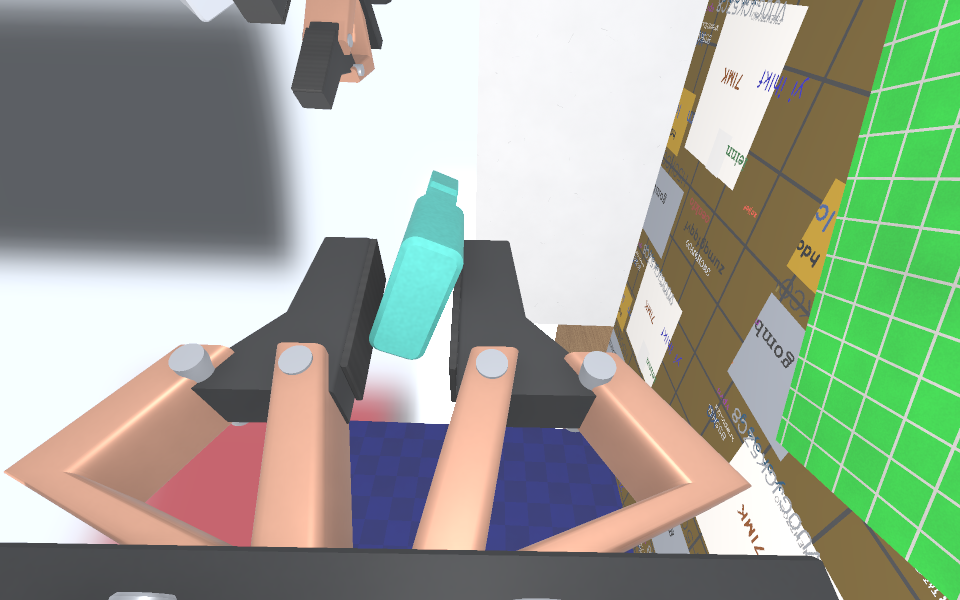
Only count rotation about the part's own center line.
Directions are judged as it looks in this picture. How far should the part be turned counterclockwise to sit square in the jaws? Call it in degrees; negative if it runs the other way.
21
